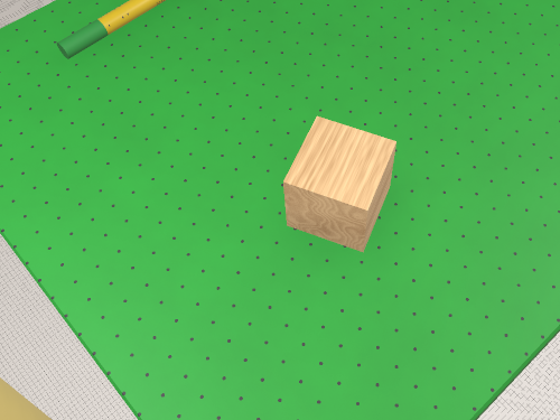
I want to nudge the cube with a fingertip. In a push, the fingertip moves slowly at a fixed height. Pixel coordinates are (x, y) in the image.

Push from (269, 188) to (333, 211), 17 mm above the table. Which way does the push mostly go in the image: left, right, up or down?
right

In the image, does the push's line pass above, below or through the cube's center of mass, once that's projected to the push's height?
Below it

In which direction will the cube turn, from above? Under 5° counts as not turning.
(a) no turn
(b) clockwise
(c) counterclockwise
c
